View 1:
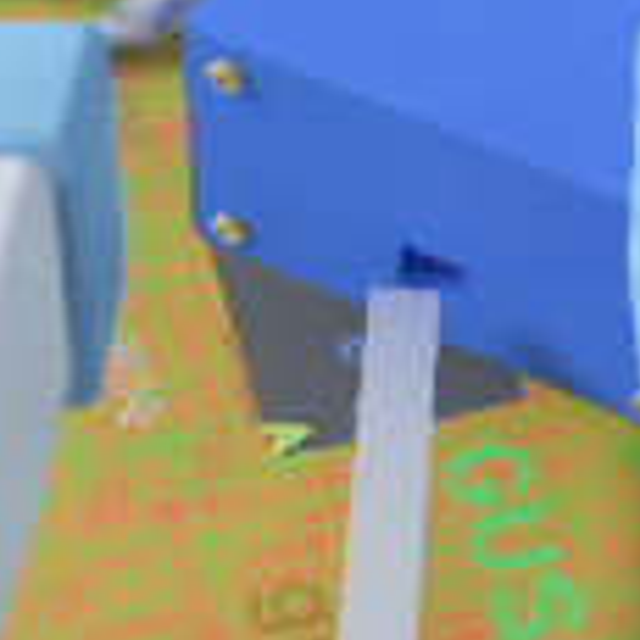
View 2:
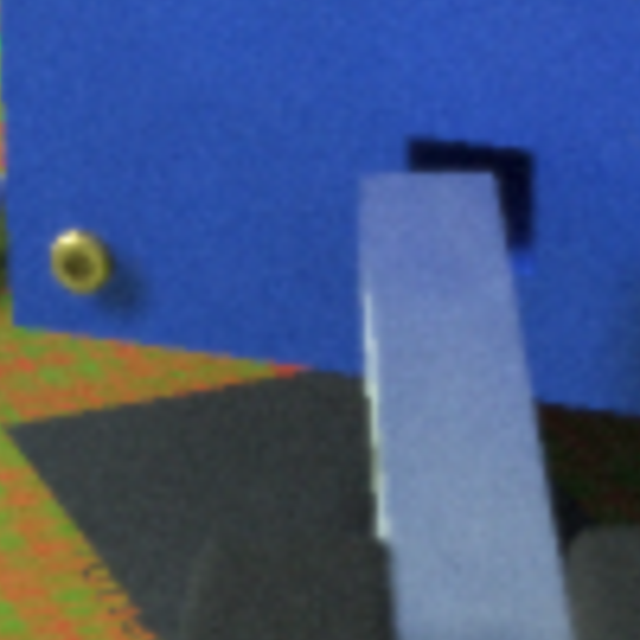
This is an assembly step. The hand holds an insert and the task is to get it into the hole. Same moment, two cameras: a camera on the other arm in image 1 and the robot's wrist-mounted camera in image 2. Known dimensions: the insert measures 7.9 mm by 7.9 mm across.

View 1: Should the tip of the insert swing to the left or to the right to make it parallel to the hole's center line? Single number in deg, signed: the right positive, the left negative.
+21

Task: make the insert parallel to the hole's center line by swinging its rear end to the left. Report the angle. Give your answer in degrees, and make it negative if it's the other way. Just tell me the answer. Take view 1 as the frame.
+21
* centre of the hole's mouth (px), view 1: (431, 276)
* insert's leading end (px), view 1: (403, 308)
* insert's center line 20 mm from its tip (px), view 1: (390, 463)
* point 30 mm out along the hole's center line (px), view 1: (316, 483)
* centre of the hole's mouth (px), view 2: (471, 205)
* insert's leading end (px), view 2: (427, 234)
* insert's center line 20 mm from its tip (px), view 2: (444, 377)
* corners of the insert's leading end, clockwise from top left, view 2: (360, 174), (493, 171), (493, 293), (362, 295)
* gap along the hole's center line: 5 mm
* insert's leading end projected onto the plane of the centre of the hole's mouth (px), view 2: (455, 202)
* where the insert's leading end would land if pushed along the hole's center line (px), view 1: (423, 272)
